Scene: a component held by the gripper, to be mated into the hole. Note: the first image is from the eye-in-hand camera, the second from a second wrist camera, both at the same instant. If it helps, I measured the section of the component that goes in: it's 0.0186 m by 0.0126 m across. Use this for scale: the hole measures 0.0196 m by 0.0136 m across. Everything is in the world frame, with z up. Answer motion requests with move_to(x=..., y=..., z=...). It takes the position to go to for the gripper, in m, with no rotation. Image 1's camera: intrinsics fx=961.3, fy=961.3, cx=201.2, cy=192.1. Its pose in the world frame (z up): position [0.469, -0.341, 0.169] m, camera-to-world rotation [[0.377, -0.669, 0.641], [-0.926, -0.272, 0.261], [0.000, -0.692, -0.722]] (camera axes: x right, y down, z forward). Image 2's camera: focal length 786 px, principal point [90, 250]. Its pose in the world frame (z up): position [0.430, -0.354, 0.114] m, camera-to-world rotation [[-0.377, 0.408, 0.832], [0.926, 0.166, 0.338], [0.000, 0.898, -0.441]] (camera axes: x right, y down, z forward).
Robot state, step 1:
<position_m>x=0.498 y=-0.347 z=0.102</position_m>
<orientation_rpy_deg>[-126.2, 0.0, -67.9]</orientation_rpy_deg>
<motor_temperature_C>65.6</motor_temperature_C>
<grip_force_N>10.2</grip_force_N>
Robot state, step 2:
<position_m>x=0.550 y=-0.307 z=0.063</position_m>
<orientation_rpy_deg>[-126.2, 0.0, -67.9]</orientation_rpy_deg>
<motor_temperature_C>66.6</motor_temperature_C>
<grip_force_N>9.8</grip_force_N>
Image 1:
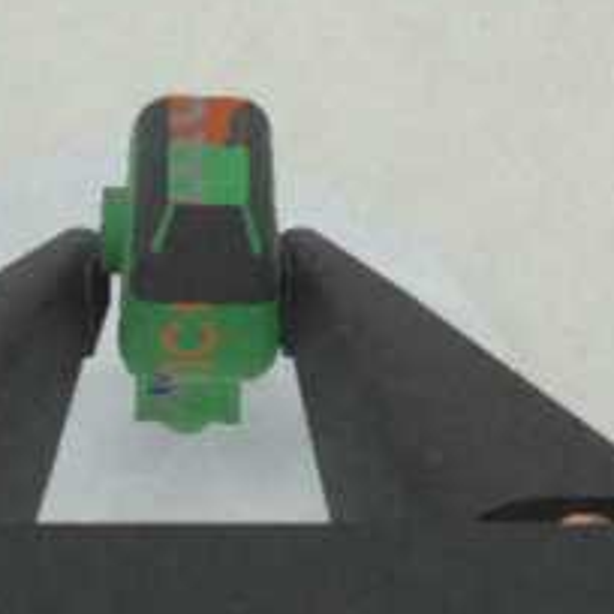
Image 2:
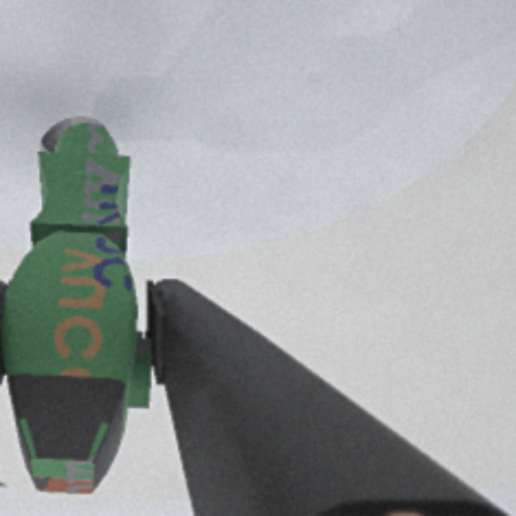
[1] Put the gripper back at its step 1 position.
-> move_to(x=0.498, y=-0.347, z=0.102)

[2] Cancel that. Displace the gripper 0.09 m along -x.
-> move_to(x=0.460, y=-0.307, z=0.063)
